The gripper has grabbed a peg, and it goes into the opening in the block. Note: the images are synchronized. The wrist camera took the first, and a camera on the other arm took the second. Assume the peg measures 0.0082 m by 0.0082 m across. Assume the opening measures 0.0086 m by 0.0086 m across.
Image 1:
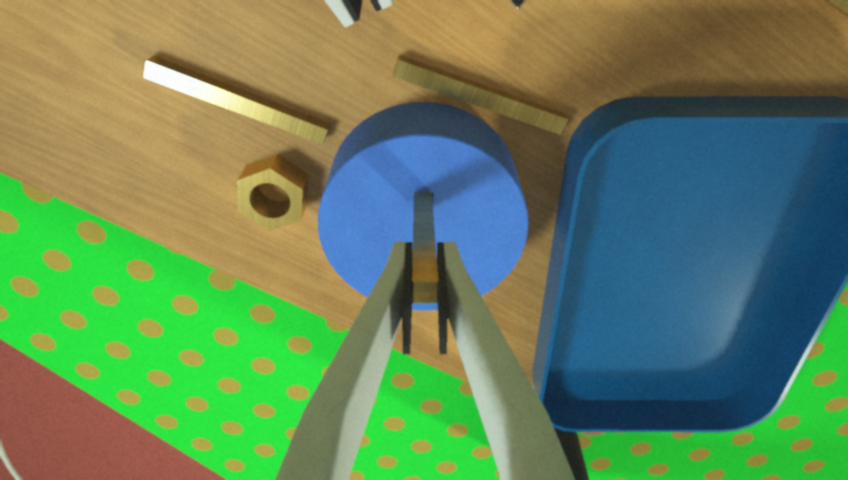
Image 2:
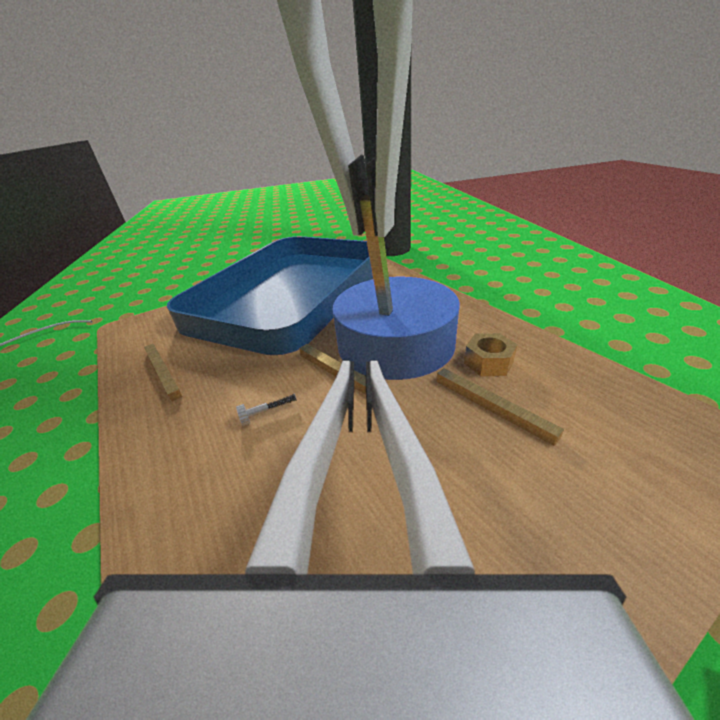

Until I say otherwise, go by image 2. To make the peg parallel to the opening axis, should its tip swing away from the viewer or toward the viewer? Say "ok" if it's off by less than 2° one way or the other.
Toward
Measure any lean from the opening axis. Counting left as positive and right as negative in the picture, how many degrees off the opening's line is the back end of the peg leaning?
5°
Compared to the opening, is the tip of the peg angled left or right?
Right.
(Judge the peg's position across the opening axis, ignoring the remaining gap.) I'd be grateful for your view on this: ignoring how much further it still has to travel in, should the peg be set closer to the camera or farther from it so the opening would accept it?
farther
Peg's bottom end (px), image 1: (422, 200)
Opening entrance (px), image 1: (424, 200)
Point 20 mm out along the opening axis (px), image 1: (423, 224)
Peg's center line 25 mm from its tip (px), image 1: (423, 220)
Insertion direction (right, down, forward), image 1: [0.00, -0.57, 0.82]
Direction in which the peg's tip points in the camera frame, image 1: [-0.01, -0.40, 0.91]
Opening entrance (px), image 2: (386, 312)
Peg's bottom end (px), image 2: (386, 311)
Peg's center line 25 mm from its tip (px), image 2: (382, 284)
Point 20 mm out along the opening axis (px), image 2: (385, 288)
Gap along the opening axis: 0.9 mm
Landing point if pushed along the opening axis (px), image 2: (386, 313)
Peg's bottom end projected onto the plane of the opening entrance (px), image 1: (422, 199)
